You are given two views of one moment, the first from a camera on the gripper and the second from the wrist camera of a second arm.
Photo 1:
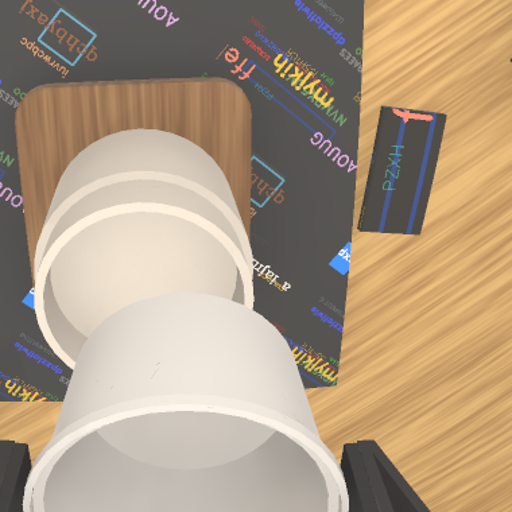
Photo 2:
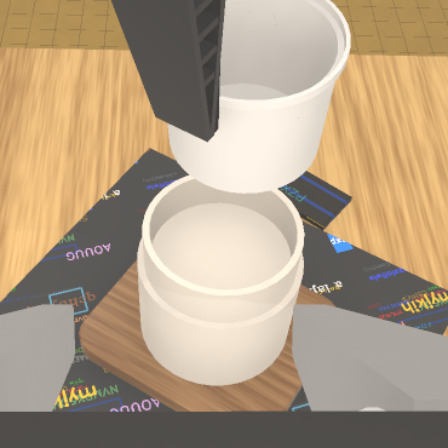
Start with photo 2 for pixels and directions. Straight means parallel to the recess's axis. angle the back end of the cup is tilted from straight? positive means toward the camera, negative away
+3.0°
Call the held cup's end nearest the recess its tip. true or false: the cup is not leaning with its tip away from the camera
false
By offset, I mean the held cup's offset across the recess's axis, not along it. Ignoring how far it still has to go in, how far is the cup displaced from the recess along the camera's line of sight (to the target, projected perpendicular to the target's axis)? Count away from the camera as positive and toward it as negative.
+6 mm
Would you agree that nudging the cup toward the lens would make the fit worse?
No
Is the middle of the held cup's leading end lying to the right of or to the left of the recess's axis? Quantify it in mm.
right, 3 mm
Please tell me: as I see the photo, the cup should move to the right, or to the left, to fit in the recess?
To the left
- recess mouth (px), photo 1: (144, 305)
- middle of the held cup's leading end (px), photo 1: (185, 390)
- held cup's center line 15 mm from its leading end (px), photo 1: (185, 447)
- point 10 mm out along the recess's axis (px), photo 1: (144, 330)
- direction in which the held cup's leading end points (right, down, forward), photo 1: [0.00, -0.32, 0.95]
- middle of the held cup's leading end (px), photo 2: (243, 135)
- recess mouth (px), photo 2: (223, 229)
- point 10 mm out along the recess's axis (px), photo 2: (225, 206)
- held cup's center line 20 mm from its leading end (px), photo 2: (248, 75)
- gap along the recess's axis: 31 mm
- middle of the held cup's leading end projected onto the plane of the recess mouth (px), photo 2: (234, 213)
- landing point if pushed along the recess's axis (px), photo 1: (177, 302)
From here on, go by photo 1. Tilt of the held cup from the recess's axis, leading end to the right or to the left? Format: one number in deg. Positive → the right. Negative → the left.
+3.5
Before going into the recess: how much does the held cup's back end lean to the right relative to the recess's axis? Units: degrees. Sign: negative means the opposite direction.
-3.5
